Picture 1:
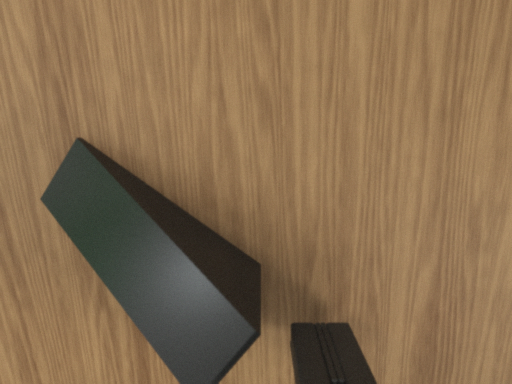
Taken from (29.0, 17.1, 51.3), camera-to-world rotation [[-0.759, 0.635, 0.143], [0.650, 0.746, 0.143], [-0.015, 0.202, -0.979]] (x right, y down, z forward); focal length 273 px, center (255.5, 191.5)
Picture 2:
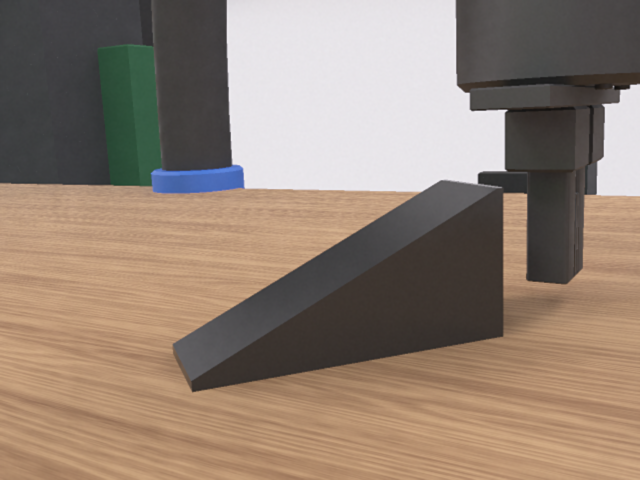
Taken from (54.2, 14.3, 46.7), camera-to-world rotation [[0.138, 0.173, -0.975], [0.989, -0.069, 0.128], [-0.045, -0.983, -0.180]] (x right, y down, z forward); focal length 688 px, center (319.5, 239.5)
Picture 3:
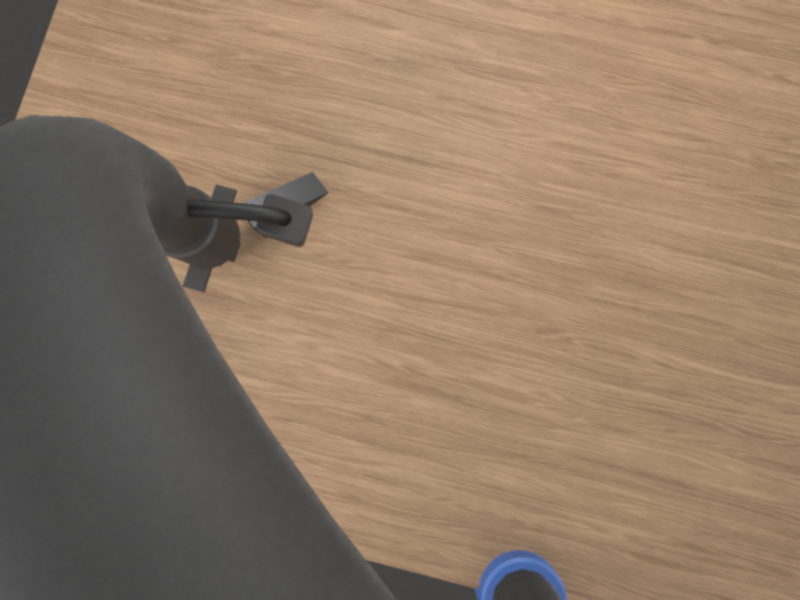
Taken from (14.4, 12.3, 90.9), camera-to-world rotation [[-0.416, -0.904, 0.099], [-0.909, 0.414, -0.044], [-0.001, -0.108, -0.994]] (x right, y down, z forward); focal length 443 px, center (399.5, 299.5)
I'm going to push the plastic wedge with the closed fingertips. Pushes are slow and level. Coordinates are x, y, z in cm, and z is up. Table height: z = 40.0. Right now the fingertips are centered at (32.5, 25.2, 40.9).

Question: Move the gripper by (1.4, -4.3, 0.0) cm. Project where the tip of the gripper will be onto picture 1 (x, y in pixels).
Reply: (228, 285)

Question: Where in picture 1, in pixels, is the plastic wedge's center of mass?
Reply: (169, 264)

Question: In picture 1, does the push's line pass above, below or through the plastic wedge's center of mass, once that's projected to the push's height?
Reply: Through it

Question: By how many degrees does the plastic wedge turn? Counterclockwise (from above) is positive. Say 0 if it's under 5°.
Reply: 0
